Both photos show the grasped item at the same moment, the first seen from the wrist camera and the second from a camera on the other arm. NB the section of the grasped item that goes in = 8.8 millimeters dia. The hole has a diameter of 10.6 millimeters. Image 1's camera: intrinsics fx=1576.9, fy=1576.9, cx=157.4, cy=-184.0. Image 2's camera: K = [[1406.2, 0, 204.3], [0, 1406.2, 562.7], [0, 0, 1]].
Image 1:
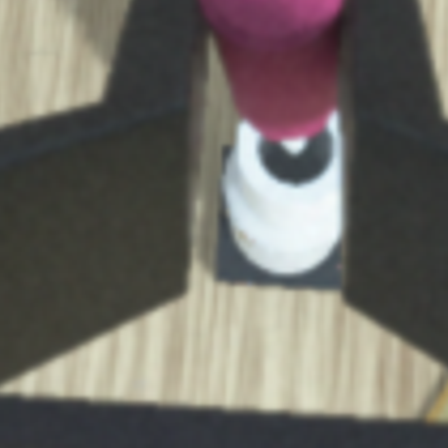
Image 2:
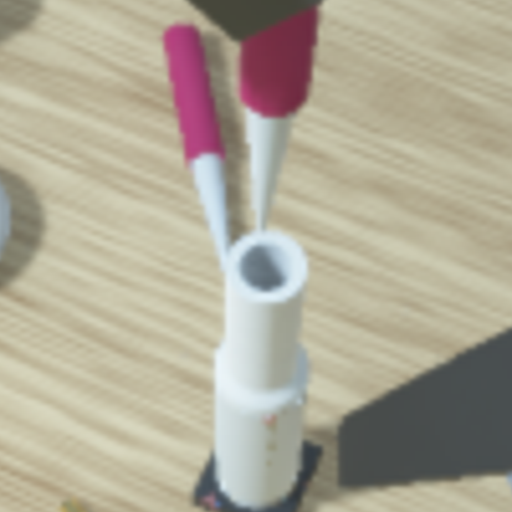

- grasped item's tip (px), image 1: (294, 145)
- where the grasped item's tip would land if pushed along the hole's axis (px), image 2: (259, 263)
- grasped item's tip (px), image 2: (260, 229)
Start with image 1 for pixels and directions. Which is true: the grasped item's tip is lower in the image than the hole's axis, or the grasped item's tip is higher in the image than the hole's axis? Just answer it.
lower
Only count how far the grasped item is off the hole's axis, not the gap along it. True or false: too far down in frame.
True
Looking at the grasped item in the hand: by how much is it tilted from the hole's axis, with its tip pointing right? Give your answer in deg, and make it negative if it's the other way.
2
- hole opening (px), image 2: (266, 266)
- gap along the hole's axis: 12.0 mm
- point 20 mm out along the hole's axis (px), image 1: (298, 124)
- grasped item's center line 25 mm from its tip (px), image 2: (268, 143)
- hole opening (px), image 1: (295, 146)
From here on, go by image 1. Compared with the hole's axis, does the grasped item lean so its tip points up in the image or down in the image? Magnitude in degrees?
down, 1°
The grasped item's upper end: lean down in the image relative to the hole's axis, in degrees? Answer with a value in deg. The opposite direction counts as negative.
-1
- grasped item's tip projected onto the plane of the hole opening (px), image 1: (292, 157)
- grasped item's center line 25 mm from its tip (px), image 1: (289, 109)
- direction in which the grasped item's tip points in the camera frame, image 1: [0.10, 0.35, 0.93]
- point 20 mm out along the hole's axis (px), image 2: (268, 208)
